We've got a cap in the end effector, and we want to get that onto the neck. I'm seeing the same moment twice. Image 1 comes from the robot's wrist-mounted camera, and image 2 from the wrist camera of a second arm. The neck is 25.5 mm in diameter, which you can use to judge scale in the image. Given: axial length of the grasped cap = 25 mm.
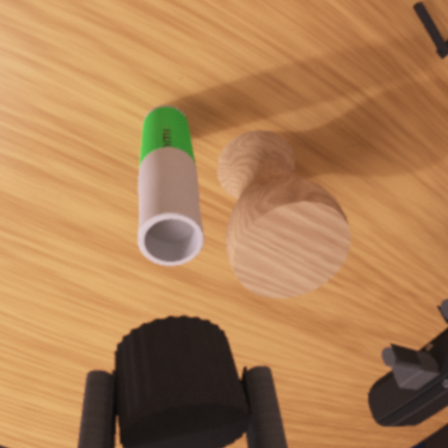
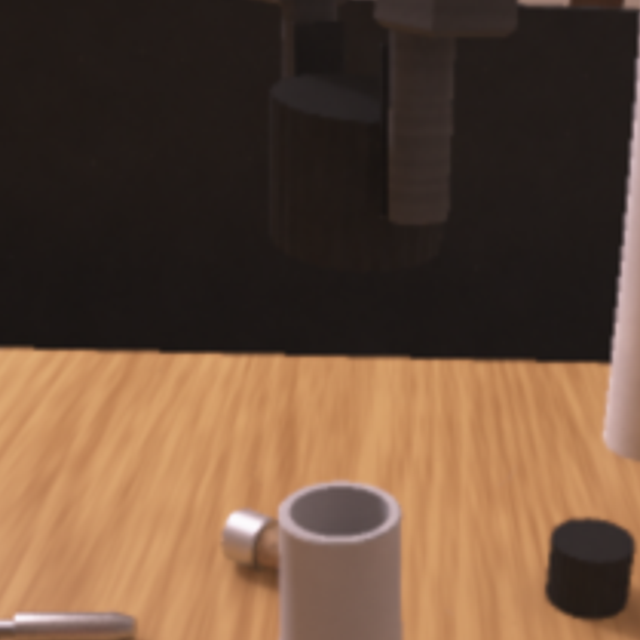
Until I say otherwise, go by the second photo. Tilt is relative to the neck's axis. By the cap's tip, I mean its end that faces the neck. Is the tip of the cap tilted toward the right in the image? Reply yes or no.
no
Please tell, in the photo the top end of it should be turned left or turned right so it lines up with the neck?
left
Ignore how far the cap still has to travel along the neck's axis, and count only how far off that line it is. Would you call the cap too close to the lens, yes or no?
No
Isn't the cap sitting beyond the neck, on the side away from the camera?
Yes
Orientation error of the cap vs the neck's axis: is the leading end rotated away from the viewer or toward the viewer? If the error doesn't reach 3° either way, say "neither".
away
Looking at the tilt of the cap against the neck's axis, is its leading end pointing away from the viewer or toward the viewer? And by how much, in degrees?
away, 6°
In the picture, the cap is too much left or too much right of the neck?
Too much right
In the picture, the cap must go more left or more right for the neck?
More left
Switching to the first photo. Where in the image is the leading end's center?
(171, 353)
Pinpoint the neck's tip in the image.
(171, 241)
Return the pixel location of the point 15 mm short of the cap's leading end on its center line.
(180, 400)
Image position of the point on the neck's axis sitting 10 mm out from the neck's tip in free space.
(172, 258)
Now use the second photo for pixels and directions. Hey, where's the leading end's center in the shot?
(355, 237)
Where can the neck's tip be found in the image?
(340, 510)
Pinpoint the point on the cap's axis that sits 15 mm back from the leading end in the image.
(360, 156)
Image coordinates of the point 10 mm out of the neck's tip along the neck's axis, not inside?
(339, 467)
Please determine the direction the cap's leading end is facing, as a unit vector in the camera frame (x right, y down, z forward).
[-0.09, 0.83, 0.55]
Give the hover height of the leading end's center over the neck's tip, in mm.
56 mm
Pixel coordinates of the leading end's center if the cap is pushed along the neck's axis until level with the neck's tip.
(356, 502)
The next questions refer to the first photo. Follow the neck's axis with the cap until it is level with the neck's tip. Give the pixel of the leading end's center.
(167, 232)
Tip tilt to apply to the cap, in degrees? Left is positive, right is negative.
-6°
